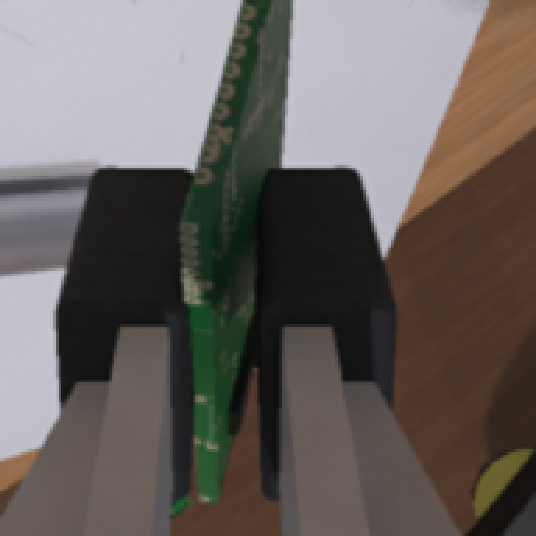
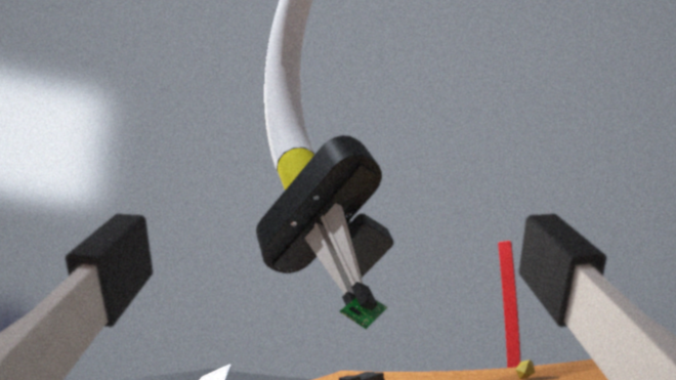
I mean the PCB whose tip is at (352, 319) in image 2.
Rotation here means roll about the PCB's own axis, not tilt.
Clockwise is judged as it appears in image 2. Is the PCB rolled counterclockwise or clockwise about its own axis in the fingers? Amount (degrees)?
13° counterclockwise

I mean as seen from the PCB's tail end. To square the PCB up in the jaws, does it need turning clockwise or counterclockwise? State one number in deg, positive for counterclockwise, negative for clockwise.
+13

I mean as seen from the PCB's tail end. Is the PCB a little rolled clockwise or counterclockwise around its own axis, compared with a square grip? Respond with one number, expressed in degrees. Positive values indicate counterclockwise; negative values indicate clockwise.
-13
